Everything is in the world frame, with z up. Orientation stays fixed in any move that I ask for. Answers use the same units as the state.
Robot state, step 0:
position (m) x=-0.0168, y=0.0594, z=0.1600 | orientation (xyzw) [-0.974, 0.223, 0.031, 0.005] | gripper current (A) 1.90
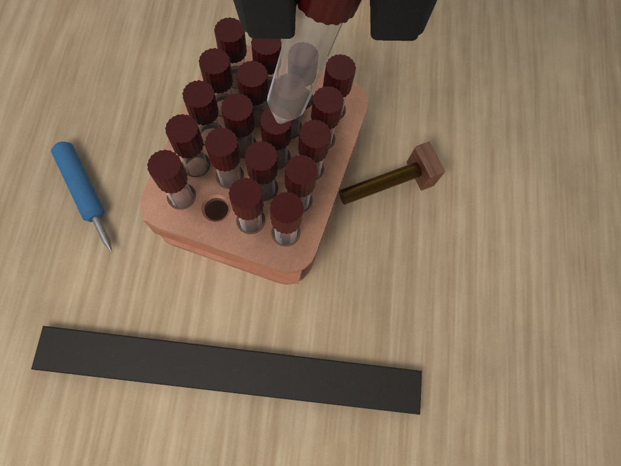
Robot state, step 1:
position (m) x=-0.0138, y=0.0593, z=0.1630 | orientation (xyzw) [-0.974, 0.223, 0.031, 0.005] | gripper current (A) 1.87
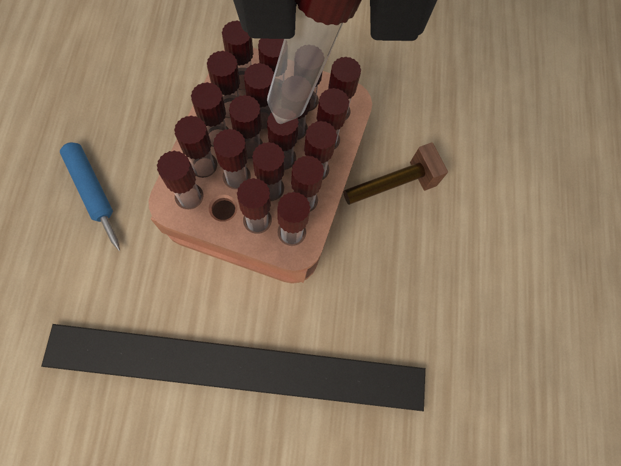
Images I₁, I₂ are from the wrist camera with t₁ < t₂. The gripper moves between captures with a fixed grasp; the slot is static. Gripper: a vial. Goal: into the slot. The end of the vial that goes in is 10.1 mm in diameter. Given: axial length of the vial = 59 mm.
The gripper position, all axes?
x=-0.0138, y=0.0593, z=0.1630
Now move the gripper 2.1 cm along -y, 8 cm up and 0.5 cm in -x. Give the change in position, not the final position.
x=-0.0050, y=-0.0210, z=0.0800
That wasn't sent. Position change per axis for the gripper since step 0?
x=0.0030, y=-0.0001, z=0.0030
